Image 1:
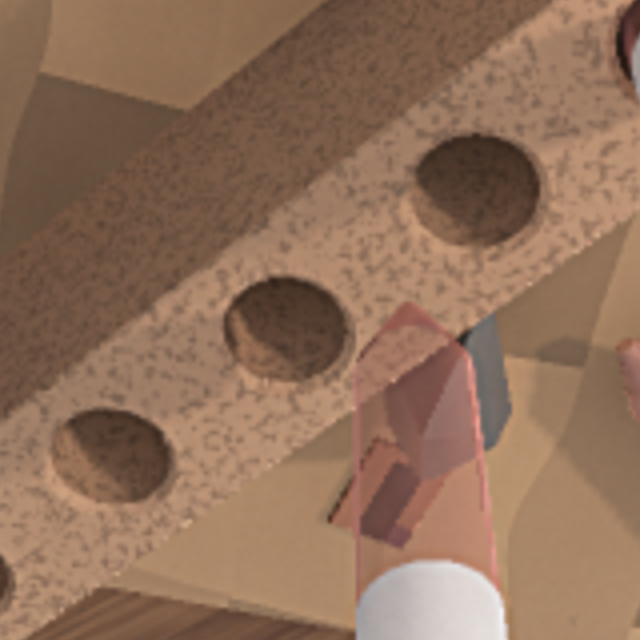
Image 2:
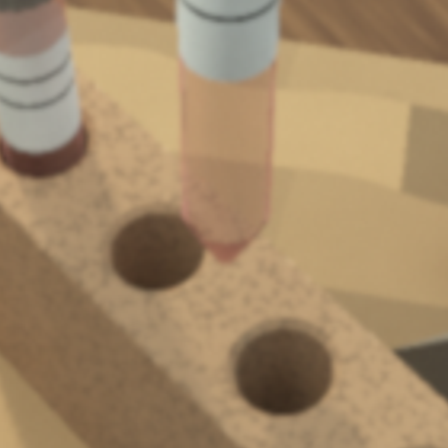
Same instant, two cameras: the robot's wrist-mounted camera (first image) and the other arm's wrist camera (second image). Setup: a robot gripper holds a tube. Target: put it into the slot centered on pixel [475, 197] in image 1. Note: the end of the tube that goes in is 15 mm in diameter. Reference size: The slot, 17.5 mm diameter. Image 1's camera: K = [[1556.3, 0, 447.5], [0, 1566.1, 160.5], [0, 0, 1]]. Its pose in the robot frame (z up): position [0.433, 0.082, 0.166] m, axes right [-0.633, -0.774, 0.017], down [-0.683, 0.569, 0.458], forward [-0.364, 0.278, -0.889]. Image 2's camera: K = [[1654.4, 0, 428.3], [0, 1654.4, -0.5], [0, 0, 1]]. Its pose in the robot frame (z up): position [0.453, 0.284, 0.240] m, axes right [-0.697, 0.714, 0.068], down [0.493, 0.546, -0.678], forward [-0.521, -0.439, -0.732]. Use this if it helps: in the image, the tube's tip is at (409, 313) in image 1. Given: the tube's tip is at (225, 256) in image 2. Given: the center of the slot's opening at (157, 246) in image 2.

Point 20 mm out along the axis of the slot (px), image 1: (480, 275)
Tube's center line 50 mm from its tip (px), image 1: (427, 587)
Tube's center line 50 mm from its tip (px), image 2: (228, 63)
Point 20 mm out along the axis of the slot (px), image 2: (151, 182)
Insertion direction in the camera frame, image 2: [-0.07, 0.68, 0.73]
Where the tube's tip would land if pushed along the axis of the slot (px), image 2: (227, 284)
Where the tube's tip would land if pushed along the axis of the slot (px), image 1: (409, 277)
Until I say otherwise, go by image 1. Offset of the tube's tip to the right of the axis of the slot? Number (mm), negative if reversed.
-9.3
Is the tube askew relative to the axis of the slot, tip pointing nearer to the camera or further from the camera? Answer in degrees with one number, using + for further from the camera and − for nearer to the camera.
-2
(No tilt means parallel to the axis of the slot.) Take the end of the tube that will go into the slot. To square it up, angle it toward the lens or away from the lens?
Away from the lens
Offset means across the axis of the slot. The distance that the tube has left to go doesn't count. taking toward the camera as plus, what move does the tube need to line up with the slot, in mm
+12.2 mm
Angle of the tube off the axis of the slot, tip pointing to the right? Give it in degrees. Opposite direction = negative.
-2
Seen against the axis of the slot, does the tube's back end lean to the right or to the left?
Right
